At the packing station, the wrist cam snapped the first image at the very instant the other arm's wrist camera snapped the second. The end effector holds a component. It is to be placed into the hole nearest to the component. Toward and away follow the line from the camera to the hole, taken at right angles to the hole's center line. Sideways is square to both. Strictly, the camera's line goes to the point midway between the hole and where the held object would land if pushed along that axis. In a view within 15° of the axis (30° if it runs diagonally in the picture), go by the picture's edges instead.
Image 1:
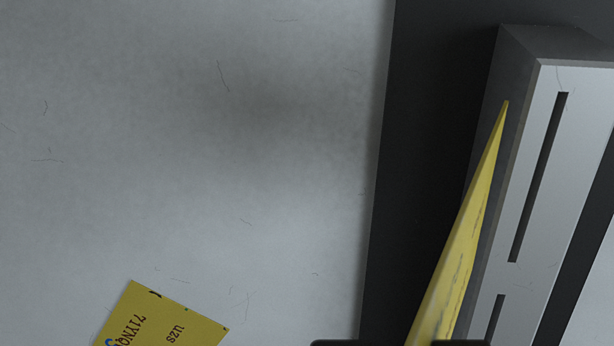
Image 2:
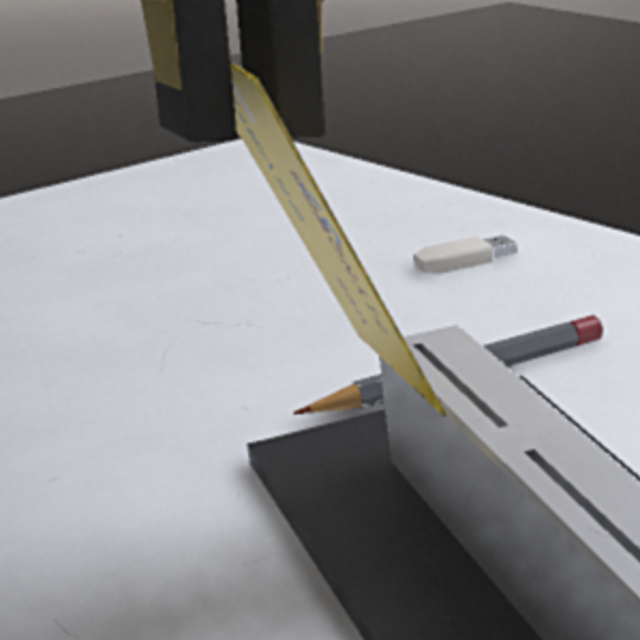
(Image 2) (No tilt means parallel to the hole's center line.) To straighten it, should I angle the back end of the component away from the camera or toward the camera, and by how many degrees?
Away from the camera, 8 degrees
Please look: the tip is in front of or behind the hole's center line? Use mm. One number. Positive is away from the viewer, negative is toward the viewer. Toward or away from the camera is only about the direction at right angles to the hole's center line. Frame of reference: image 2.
-4.8
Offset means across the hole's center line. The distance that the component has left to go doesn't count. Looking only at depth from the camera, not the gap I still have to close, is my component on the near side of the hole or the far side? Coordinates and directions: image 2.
It's on the near side.
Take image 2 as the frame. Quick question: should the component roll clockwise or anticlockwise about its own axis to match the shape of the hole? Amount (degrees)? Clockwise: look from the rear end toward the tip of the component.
Clockwise, 2°
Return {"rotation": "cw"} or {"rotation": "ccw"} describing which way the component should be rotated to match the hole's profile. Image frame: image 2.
{"rotation": "cw"}
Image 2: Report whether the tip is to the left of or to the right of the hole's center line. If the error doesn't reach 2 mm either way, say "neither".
Left
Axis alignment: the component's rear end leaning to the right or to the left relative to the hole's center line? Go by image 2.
Left
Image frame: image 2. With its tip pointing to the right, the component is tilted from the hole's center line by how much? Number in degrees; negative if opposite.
20
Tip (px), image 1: (486, 193)
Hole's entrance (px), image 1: (534, 185)
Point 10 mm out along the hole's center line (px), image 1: (546, 205)
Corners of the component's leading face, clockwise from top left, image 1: (503, 105), (507, 105), (472, 266), (469, 265)
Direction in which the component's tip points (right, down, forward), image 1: [0.45, -0.45, 0.77]
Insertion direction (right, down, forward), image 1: [0.10, -0.50, 0.86]
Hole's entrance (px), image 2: (457, 382)
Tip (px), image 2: (400, 373)
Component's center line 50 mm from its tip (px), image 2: (301, 202)
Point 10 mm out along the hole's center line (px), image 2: (454, 346)
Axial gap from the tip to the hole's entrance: 6.1 mm
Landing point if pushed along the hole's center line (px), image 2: (402, 395)
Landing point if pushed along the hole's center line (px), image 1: (482, 182)
